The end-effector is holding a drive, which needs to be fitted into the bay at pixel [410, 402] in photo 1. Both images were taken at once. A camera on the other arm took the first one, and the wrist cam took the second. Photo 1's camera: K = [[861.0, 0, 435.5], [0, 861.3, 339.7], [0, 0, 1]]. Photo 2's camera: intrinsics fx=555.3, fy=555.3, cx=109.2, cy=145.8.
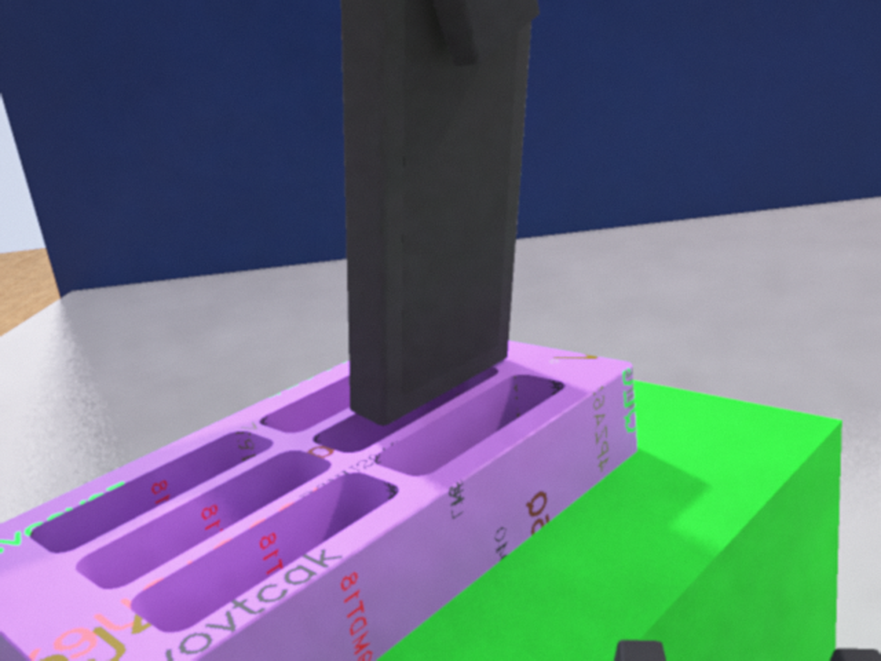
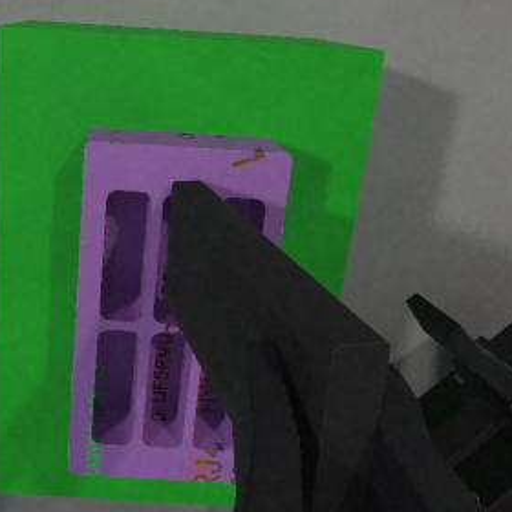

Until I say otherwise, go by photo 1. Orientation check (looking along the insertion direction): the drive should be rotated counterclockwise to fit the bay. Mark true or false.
False
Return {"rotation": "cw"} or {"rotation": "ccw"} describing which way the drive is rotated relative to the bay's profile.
{"rotation": "ccw"}
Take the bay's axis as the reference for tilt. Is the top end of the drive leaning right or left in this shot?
Right.
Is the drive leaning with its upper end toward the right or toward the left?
Its upper end is leaning toward the right.
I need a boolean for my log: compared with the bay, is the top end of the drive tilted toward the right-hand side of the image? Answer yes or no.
yes
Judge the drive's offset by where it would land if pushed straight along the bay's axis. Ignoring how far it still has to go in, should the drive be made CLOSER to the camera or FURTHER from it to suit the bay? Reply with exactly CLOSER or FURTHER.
CLOSER
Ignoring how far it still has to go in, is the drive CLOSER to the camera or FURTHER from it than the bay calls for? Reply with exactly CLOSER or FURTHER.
FURTHER
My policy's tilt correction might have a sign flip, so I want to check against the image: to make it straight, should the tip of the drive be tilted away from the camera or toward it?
The tip should be tilted toward the camera.
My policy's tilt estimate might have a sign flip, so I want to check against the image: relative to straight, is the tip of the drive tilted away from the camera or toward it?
The tip is tilted away from the camera.
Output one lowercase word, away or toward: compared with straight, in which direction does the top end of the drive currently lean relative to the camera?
toward
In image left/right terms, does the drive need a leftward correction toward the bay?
Yes
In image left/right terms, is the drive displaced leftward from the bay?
No
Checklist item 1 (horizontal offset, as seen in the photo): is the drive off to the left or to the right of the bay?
Right
